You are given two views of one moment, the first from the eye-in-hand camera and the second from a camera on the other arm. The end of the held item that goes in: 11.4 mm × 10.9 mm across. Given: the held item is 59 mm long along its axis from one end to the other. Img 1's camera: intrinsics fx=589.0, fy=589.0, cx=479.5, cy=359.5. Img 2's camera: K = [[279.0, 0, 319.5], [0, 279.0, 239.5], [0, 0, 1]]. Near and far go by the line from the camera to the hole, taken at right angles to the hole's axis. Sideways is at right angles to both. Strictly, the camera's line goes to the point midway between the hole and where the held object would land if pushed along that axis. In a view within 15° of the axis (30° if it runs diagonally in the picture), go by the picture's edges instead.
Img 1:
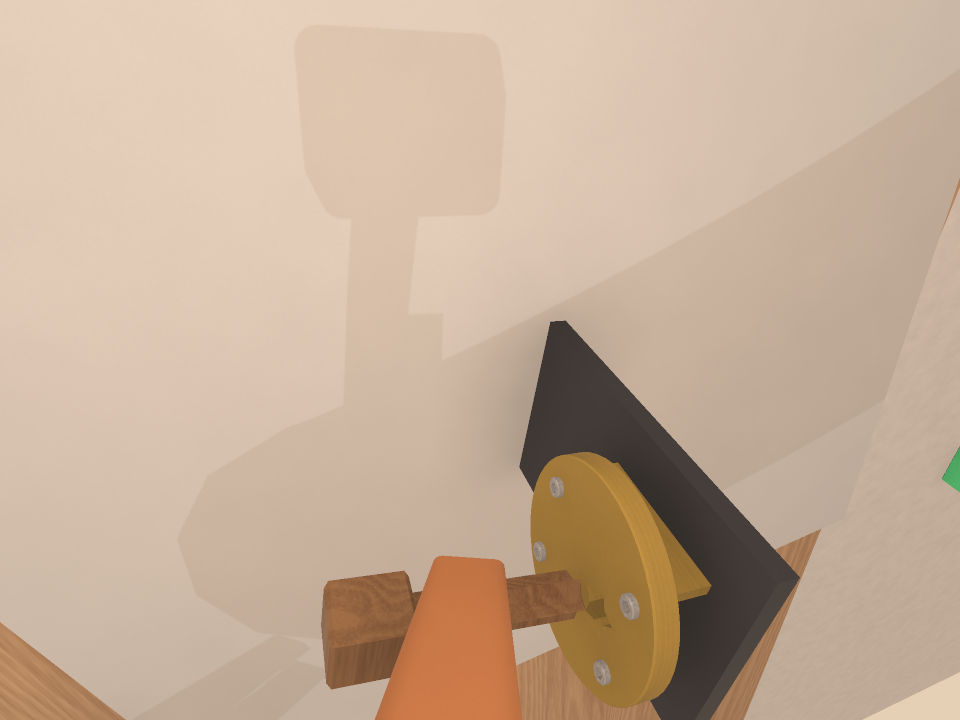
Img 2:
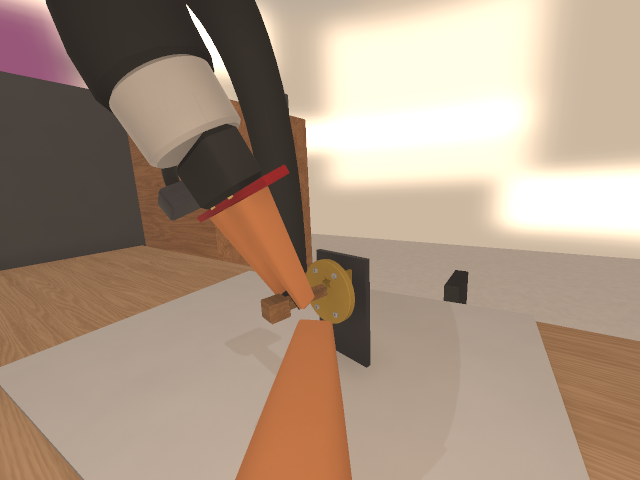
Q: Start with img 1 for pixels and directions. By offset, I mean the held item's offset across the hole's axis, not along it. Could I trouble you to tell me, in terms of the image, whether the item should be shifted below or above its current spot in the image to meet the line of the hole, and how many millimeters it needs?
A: Below, 5 mm
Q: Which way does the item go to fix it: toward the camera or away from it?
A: Toward the camera, 3 mm.
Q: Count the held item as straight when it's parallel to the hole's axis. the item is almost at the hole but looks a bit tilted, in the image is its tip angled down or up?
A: its tip is angled down.
